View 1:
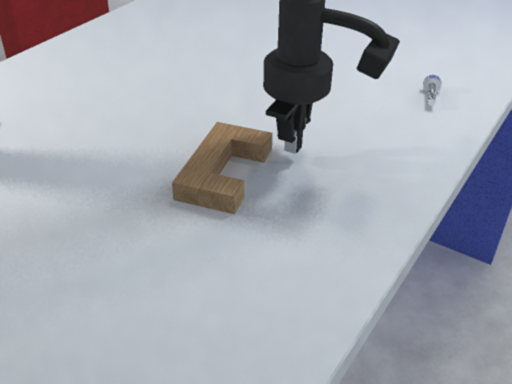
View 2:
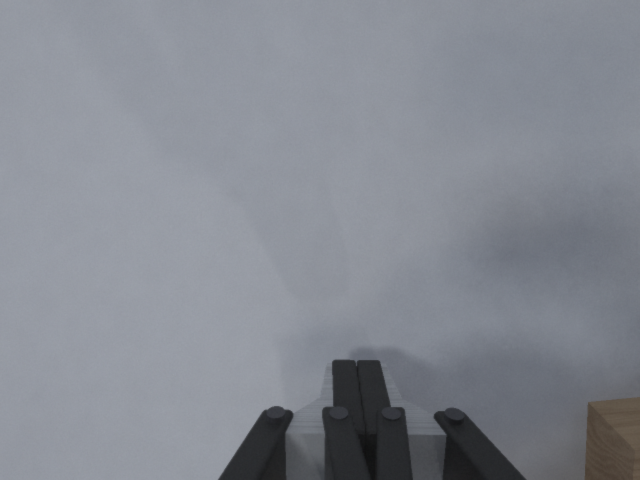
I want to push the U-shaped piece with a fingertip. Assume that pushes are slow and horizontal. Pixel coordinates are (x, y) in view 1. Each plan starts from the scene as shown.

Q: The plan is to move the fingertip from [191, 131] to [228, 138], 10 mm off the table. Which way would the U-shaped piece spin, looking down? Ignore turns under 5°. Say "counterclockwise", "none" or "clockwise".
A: clockwise

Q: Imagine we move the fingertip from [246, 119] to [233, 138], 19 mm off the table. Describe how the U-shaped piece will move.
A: It slides along with almost no turn.

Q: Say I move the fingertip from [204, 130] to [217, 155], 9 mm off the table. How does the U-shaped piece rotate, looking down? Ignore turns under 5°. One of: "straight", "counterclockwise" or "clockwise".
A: clockwise
